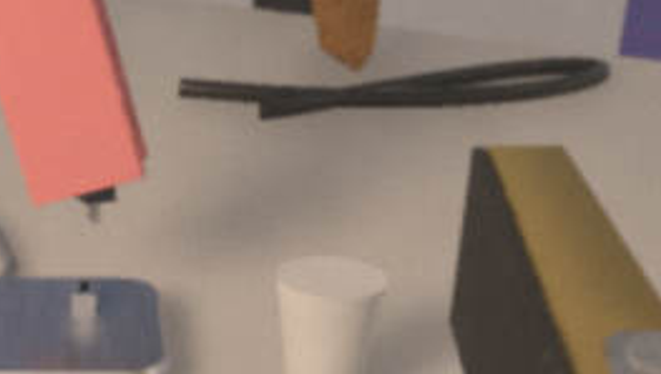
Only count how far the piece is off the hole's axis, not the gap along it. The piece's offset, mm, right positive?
2.0 mm
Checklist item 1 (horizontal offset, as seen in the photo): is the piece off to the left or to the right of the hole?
Right
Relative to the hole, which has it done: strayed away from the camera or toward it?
away
